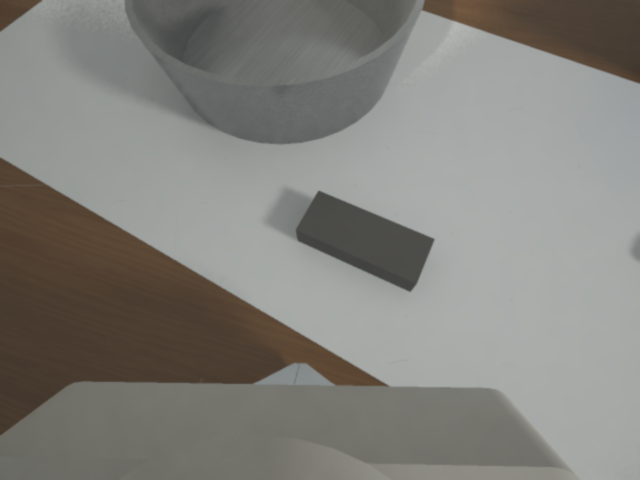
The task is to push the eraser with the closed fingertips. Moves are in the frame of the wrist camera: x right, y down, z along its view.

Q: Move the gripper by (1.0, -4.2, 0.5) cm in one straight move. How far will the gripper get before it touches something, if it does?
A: All the way

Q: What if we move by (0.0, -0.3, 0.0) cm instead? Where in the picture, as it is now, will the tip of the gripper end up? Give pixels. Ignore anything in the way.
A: (300, 362)

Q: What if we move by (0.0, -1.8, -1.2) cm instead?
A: (298, 332)

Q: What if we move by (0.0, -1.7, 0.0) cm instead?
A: (300, 325)
